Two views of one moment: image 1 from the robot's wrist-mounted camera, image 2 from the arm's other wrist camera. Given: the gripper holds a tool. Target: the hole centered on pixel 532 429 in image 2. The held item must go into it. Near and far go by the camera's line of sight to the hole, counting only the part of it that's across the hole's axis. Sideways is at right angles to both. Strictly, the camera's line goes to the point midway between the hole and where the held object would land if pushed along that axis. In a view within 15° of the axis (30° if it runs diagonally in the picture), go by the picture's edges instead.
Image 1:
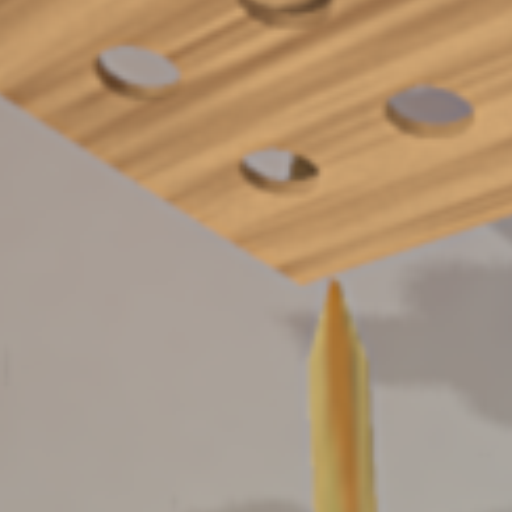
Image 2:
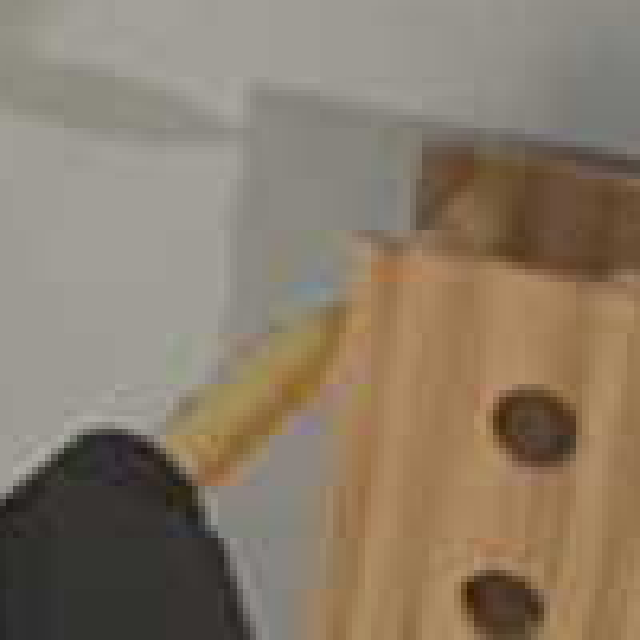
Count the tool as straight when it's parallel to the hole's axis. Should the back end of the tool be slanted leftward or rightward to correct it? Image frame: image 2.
It should be slanted rightward.
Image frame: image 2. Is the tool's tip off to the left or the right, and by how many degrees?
The right, 8°
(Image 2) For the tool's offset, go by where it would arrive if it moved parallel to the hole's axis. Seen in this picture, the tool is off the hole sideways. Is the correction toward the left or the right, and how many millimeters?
Toward the right, 17.0 mm
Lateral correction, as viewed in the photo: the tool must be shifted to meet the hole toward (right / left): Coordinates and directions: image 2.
Right
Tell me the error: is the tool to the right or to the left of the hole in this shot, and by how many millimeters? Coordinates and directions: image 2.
To the left, 17.0 millimeters
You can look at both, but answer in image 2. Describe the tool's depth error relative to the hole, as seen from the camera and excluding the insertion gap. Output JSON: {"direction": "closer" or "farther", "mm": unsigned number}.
{"direction": "closer", "mm": 2.2}
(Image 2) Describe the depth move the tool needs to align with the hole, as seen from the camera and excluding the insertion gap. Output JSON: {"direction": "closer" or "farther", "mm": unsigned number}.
{"direction": "farther", "mm": 2.2}
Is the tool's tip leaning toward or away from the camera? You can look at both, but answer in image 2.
It's leaning toward the camera.
